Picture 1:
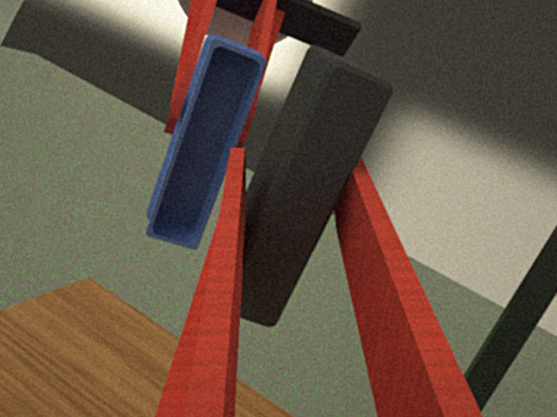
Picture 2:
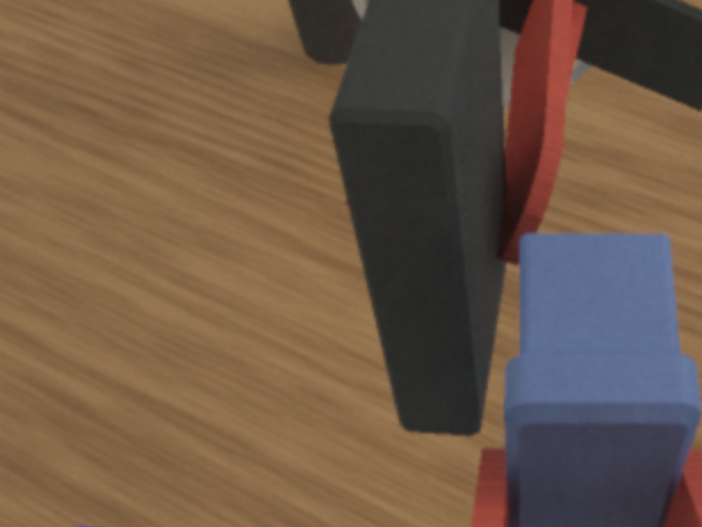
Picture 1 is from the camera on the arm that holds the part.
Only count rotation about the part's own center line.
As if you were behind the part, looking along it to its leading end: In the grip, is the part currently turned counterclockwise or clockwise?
clockwise

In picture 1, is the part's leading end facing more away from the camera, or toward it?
away

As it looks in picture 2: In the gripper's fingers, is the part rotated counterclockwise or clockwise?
counterclockwise

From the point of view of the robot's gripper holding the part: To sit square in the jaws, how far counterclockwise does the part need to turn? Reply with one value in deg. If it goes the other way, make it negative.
22

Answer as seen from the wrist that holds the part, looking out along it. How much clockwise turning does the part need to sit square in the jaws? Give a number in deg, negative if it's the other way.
-22
